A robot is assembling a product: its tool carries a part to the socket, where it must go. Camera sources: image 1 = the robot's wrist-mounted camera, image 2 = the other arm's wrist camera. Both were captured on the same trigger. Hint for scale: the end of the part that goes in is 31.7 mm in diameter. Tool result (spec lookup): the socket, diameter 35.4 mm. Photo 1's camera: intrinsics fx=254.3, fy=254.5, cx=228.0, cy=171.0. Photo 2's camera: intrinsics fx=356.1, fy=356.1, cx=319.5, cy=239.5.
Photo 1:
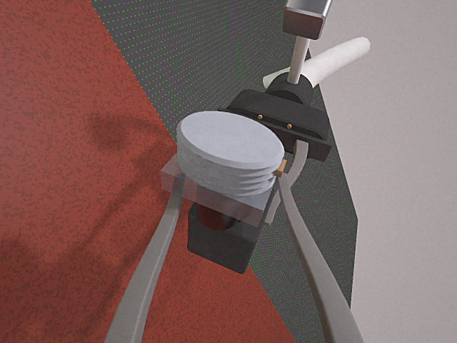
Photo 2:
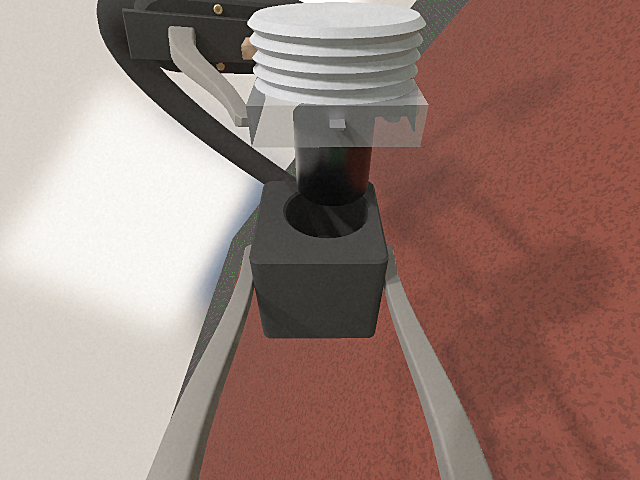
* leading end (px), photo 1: (218, 211)
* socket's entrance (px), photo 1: (227, 202)
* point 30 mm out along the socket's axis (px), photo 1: (233, 173)
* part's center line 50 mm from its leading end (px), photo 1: (226, 157)
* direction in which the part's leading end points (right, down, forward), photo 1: [-0.13, 0.71, 0.69]
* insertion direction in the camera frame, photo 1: [-0.12, 0.71, 0.69]
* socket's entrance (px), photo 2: (327, 209)
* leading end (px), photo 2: (332, 185)
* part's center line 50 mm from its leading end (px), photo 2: (335, 66)
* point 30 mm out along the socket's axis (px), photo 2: (328, 144)
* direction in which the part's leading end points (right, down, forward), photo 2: [0.00, 0.74, 0.67]
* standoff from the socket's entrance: 2.9 mm
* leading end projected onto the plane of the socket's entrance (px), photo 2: (332, 191)
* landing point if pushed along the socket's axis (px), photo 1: (217, 214)
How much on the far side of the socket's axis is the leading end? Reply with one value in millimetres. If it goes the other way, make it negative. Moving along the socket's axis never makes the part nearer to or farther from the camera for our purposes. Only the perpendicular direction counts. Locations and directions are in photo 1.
-12.1
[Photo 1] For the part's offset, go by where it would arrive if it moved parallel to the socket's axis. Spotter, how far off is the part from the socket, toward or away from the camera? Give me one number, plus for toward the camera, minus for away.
+12.1 mm
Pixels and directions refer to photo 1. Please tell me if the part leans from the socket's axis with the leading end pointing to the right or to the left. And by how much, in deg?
0°
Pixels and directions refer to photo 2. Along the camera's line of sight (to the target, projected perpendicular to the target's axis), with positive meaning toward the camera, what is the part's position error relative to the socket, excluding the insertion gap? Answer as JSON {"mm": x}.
{"mm": -13.2}
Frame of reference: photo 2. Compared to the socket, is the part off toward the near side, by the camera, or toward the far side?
Toward the far side, 13.2 mm.
